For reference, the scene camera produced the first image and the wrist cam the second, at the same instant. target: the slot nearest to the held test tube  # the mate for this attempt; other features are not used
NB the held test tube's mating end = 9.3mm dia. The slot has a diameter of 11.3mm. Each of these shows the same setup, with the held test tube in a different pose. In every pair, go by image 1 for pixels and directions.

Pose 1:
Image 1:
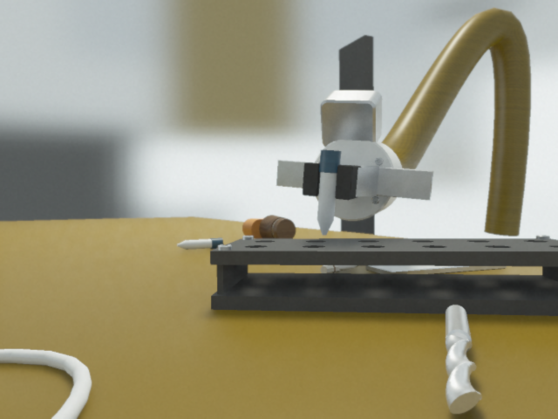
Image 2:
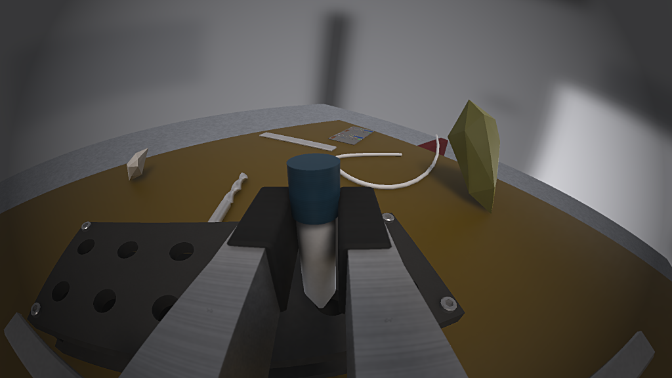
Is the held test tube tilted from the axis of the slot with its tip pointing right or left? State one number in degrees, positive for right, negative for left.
-5
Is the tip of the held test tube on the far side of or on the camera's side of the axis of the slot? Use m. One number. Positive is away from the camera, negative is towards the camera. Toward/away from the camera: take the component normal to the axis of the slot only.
0.0028
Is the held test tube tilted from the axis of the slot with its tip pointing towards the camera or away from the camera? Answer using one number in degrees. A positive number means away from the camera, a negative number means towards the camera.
5
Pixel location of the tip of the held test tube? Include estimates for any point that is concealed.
(324, 234)
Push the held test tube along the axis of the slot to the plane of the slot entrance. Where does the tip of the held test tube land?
(324, 240)
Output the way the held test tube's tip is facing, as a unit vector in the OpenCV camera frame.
[-0.07, 0.99, 0.12]

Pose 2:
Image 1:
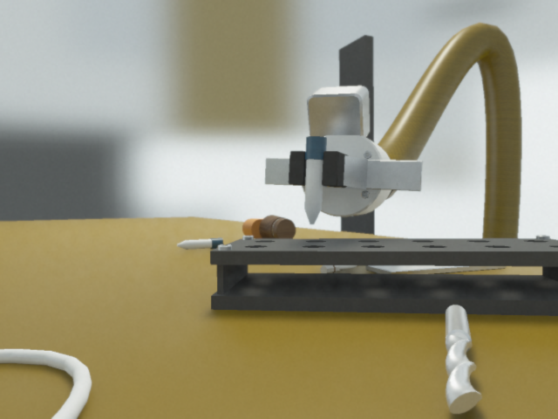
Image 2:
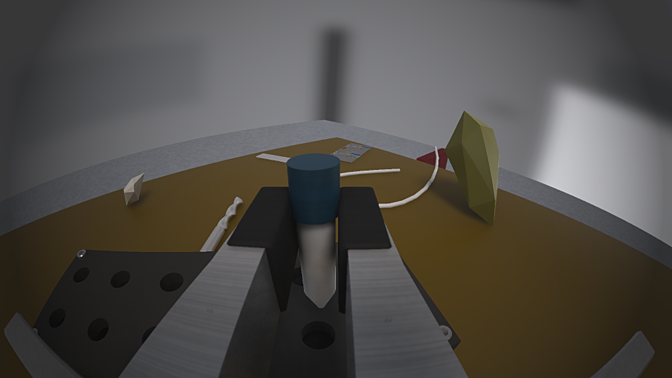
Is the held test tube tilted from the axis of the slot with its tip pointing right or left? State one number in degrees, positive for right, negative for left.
-4
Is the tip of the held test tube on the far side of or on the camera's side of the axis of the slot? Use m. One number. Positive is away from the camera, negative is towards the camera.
-0.0051
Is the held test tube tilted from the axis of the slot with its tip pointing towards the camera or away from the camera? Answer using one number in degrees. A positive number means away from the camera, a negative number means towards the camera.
1
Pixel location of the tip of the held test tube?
(311, 224)
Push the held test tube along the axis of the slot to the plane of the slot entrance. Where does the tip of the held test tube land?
(312, 242)
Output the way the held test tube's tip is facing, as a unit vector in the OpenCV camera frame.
[-0.05, 1.00, 0.04]
